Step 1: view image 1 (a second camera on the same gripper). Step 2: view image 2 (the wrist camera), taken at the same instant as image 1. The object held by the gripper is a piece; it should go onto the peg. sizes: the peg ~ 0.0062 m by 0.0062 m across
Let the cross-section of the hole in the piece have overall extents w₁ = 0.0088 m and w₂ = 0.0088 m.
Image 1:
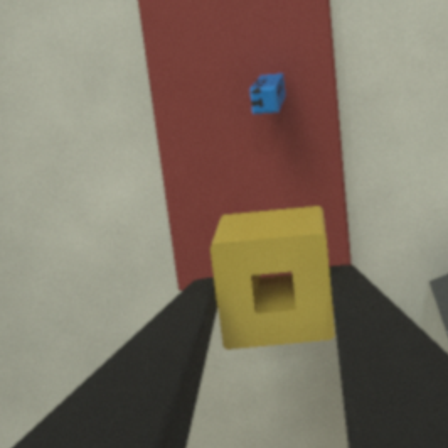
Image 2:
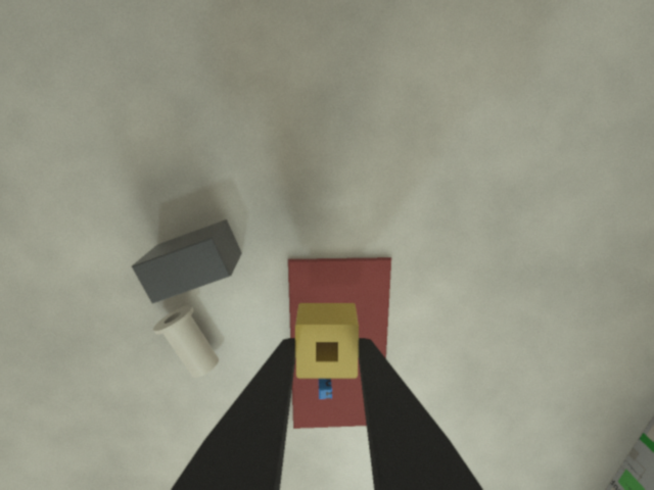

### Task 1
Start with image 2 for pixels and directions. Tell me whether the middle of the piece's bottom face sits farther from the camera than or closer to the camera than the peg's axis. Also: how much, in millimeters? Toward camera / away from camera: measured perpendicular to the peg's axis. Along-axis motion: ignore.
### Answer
Closer, 38 mm
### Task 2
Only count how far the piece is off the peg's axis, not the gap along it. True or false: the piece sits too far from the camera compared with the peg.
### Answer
False
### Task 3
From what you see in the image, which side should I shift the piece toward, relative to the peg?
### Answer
The left
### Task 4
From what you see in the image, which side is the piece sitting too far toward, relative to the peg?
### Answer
The right
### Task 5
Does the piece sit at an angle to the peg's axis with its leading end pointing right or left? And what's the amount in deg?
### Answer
Right, 3°
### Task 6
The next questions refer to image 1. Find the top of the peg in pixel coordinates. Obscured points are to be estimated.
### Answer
(263, 100)
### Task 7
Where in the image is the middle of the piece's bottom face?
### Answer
(276, 258)
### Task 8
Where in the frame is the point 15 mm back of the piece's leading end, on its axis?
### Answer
(274, 285)
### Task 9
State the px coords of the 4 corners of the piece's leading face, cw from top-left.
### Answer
(220, 214), (322, 205), (331, 300), (231, 309)
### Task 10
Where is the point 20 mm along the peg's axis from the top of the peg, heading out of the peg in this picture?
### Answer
(253, 117)
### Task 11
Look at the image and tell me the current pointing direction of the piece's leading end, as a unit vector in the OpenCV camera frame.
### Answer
[-0.03, -0.19, 0.98]
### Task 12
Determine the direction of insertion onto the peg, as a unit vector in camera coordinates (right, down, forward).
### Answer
[0.02, -0.20, 0.98]
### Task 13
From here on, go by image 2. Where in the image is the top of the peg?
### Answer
(325, 394)
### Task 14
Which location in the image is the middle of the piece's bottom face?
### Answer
(326, 328)
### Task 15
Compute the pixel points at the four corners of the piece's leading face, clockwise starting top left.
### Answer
(298, 302), (355, 302), (354, 352), (299, 352)
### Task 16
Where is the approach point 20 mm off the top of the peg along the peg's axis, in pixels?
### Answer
(327, 426)
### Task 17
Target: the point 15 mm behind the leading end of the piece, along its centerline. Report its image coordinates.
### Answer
(326, 347)
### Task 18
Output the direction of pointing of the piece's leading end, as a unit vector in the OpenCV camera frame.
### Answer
[0.00, -0.31, 0.95]
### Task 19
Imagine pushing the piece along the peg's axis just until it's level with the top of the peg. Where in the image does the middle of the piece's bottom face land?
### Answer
(326, 323)
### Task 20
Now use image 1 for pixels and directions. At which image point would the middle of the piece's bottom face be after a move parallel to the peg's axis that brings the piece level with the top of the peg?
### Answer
(277, 252)
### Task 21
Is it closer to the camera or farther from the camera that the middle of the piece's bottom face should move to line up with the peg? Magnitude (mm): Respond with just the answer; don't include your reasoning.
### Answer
Closer, 35 mm
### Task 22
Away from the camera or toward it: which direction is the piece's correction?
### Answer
Toward the camera.
